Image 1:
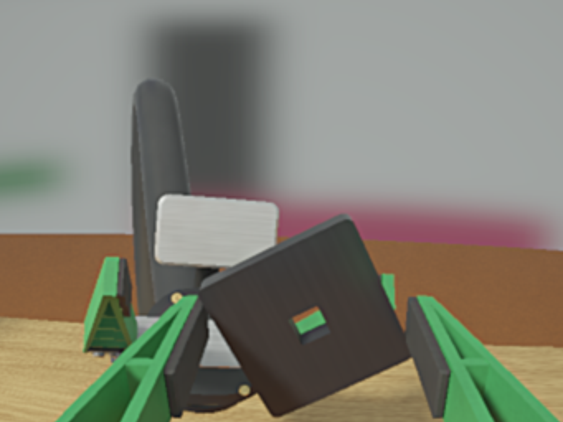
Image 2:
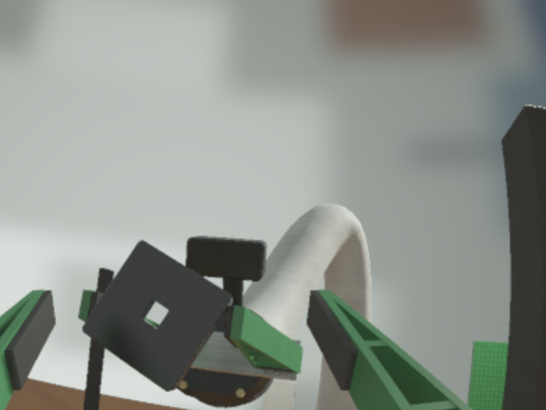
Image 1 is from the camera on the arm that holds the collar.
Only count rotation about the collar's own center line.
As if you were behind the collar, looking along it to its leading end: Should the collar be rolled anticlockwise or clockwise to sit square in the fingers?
clockwise

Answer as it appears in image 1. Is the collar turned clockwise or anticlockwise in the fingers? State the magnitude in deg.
anticlockwise, 26 degrees
